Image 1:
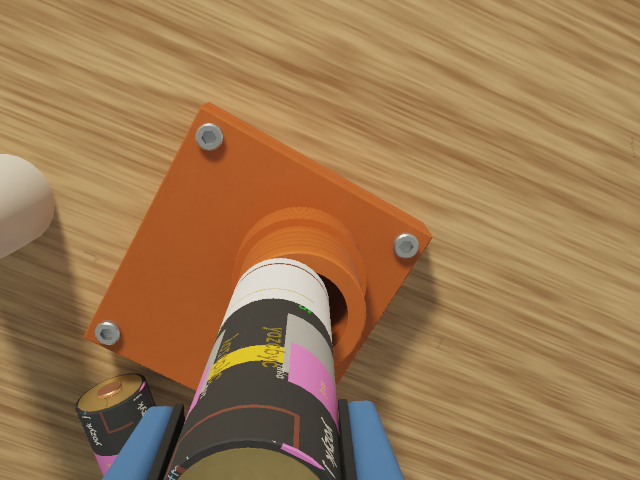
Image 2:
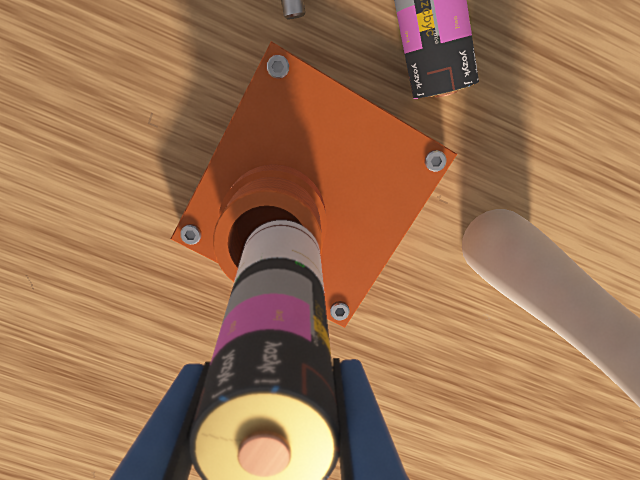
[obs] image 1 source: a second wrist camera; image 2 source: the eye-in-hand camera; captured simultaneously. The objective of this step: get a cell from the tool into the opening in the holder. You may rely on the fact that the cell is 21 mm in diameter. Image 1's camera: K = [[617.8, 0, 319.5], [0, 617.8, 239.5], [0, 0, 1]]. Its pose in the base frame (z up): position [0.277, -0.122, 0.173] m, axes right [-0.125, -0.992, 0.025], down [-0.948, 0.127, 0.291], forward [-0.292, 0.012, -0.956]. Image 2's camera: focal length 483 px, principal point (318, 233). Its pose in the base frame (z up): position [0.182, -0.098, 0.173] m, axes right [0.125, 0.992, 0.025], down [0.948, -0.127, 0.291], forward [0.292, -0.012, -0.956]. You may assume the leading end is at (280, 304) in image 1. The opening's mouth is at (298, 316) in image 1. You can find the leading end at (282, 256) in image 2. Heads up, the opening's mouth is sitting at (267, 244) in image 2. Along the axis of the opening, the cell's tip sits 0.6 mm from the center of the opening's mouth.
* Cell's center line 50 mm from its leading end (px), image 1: (263, 427)
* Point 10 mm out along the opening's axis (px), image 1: (298, 336)
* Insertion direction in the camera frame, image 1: [-0.03, -0.29, 0.96]
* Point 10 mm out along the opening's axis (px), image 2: (264, 256)
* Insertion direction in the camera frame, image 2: [-0.03, -0.29, 0.96]
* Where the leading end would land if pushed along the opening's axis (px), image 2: (282, 255)
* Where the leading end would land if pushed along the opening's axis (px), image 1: (281, 302)

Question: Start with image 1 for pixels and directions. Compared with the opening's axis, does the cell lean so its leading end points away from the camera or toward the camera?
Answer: Away

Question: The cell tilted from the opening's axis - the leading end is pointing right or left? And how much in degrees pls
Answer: Right, 1°

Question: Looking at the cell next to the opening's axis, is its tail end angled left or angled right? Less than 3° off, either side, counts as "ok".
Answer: ok

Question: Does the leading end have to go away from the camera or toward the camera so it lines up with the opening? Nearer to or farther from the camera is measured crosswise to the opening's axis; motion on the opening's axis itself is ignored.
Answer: Away
